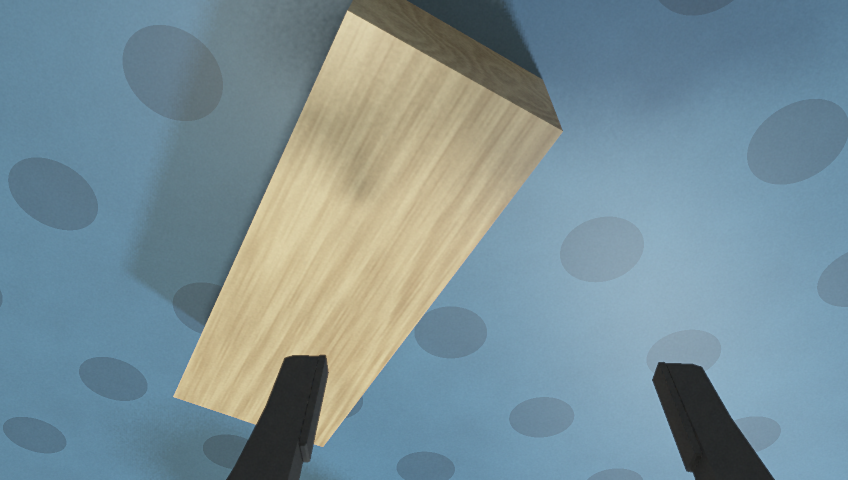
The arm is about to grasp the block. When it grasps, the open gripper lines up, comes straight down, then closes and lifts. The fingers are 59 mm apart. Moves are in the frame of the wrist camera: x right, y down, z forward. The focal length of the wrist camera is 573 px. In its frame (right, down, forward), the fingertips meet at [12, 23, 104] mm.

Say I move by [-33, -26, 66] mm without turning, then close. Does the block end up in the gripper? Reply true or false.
false

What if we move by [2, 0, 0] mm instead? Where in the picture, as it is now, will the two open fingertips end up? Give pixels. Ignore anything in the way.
[337, 363] and [664, 370]

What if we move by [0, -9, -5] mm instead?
[323, 317] and [665, 323]

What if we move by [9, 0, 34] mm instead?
[390, 333] and [637, 338]

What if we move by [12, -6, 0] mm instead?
[391, 332] and [718, 339]

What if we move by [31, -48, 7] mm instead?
[492, 109] and [799, 112]

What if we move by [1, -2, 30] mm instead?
[355, 326] and [608, 331]

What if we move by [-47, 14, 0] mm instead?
[68, 437] and [391, 445]
